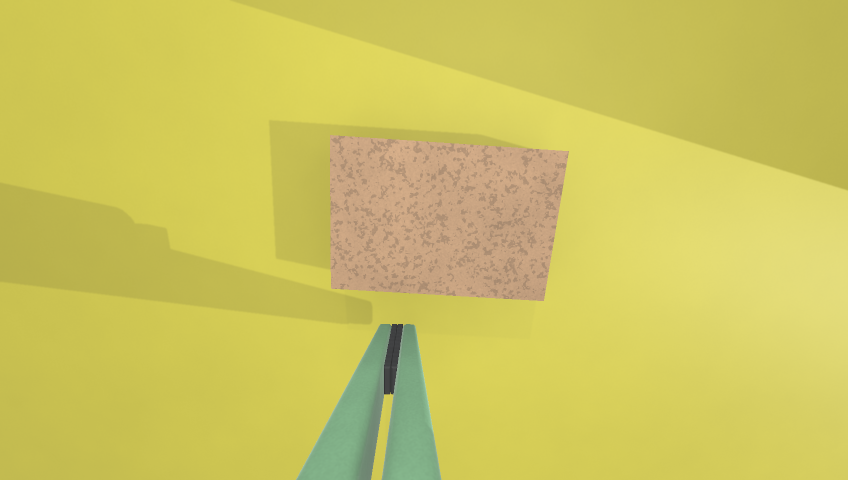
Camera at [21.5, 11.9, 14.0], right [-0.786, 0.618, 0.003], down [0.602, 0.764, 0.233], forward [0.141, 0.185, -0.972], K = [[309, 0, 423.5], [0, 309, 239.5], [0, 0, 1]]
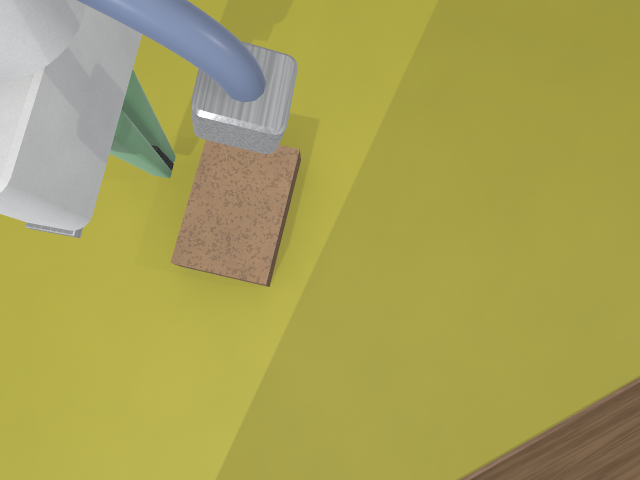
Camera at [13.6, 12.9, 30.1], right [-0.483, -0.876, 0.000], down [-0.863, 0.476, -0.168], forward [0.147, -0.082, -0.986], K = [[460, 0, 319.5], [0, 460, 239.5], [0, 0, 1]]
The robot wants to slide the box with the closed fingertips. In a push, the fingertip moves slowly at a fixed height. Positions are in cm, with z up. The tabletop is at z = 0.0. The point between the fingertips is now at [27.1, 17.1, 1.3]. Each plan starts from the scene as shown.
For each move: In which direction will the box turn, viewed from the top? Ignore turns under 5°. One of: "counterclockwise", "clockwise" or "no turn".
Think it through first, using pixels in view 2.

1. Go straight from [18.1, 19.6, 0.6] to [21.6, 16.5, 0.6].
Center of mass: [239, 208]
Path: [193, 306] to [212, 234]
Looking along the push, its line passes 1.3 cm left of the center of mass.
Pushing on the left turns it clockwise.
Answer: clockwise

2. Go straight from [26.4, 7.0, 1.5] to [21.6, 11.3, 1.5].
Center of mass: [239, 208]
Path: [305, 102] to [281, 194]
Looking along the push, its line passes 2.5 cm left of the center of mass.
Pushing on the left turns it clockwise.
Answer: clockwise

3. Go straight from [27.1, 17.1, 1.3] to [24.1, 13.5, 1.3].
Center of mass: [239, 208]
Path: [164, 165] to [233, 178]
Looking along the push, its line passes 1.9 cm left of the center of mass.
Pushing on the left turns it clockwise.
Answer: clockwise
